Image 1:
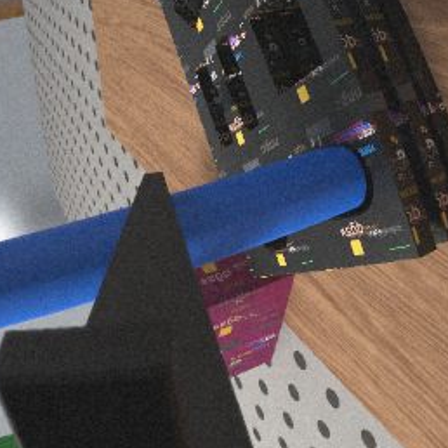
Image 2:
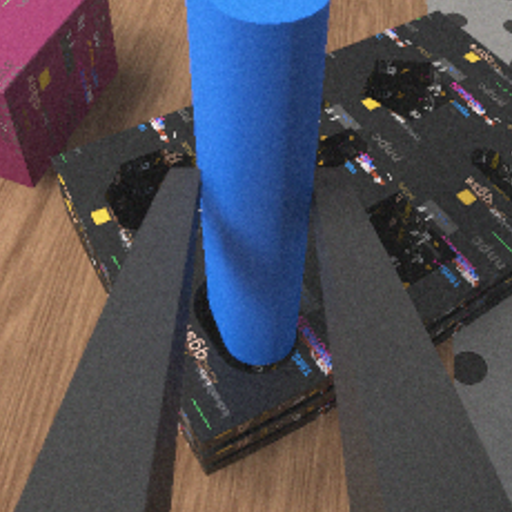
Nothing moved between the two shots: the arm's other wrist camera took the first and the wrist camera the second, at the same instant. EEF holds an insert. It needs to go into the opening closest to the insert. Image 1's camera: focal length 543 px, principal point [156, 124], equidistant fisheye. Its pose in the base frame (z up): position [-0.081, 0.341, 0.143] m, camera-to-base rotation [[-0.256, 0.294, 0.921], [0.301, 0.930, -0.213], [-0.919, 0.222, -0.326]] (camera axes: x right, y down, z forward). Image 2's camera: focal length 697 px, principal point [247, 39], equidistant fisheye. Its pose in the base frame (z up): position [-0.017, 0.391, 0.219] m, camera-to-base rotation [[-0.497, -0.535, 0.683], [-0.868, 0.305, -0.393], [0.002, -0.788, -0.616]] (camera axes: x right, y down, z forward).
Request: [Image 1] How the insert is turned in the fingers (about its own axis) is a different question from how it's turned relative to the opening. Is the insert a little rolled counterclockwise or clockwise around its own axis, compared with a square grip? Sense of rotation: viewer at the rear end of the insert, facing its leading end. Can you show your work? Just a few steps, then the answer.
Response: Across its leading end, its midline runs from [325, 148] to [340, 208]
Square in the fingers, that would run from [332, 149] to [333, 206]
So it's rolled about 20° counterclockwise
=> Counterclockwise
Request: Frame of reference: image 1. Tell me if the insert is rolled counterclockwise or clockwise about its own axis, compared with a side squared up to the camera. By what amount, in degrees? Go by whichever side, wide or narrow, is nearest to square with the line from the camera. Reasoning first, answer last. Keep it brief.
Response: Across its leading end, its midline runs from [325, 148] to [340, 208]
Square to the camera, that would run from [322, 149] to [343, 207]
So it's rolled about 9° clockwise
=> Clockwise, 9°
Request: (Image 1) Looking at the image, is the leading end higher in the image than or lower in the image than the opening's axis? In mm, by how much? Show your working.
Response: Leading end at [333, 178], opening at [337, 183]
Gap along the axis ≈ 1.1 mm
Pushed straight in, it lands at [335, 177]
Its miss has a component of 6.3 px up in the image
Scale that way ≈ 2.93 px/mm
Offset = 6.3 / 2.93 = 2.2 mm
=> Higher, 2.2 mm
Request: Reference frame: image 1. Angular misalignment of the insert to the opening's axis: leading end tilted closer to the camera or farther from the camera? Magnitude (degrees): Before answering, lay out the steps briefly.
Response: Leading end at [333, 178]
50 mm back along its center line: [202, 223]
If it were straight, that would be at [202, 222]
The difference has a component of 0.0 px closer to the camera
At about 1.19 px/mm, that's 0.0 / 1.19 = 0.0 mm
Its rear end leans asin(0.0 / 50) = 0° that way
=> 0°
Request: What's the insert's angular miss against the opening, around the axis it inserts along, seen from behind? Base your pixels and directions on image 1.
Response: 10 degrees clockwise
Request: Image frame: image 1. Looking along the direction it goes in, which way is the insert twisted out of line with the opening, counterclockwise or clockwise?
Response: It's twisted 10° clockwise out of line.
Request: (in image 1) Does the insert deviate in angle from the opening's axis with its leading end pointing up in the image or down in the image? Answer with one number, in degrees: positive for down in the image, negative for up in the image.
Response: 0
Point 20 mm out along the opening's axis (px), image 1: [290, 200]
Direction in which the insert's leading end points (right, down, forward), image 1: [0.92, -0.22, 0.33]
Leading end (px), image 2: [251, 315]
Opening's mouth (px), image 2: [245, 319]
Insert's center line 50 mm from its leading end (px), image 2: [252, 214]
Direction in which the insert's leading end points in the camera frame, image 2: [0.00, 0.79, 0.62]
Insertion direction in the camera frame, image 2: [0.00, 0.79, 0.62]
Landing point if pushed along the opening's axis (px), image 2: [251, 317]
